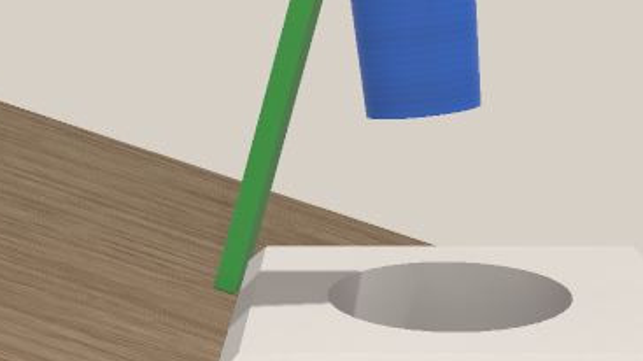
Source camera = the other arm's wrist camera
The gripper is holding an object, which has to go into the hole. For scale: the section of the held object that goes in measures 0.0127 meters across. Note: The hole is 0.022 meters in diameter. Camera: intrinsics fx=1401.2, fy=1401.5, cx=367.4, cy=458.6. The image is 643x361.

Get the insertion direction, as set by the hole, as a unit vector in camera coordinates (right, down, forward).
[0.00, 0.92, 0.40]
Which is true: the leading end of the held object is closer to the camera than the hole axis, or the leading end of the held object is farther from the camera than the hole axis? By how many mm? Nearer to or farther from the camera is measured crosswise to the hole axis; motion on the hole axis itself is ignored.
farther, 4.0 mm
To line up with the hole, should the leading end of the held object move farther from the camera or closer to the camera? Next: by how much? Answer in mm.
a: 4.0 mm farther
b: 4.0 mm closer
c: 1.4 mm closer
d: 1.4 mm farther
b
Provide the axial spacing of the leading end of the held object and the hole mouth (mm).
15.6 mm
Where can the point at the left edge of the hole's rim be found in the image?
(327, 292)
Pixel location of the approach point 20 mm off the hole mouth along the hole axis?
(454, 65)
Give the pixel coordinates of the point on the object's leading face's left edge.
(366, 116)
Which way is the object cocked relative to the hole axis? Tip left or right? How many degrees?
right, 6°
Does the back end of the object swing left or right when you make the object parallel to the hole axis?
right
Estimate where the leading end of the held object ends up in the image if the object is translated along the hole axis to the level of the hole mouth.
(421, 281)
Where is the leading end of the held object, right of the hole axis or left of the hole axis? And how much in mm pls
left, 2.6 mm
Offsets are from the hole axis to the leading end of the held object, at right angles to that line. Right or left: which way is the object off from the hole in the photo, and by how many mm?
Left, 2.6 mm
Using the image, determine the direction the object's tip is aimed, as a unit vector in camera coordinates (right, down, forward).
[0.11, 0.93, 0.34]
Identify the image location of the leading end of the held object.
(423, 110)
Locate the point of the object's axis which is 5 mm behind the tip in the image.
(418, 51)
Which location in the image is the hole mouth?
(449, 294)
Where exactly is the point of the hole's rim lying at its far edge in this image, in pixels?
(449, 261)
